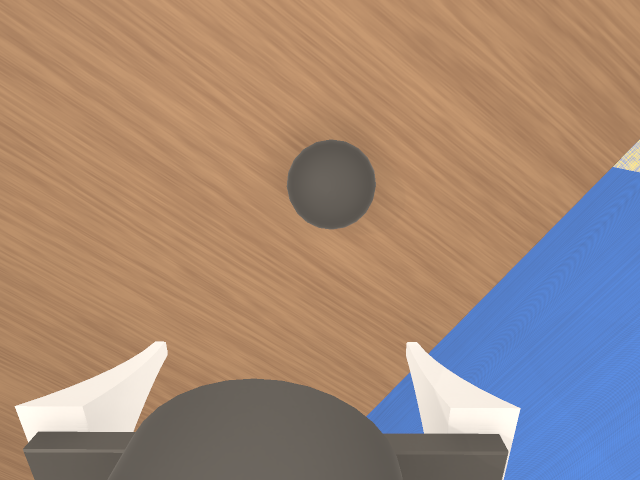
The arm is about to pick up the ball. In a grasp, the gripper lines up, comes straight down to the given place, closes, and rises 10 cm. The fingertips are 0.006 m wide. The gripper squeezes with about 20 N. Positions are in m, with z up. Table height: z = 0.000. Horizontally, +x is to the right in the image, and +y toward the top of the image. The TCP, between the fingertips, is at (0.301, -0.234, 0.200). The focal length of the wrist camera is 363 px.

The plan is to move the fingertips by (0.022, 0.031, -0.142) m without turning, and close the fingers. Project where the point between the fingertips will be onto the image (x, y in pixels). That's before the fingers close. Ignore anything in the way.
(334, 189)

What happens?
It slips out of the fingers as they lift.
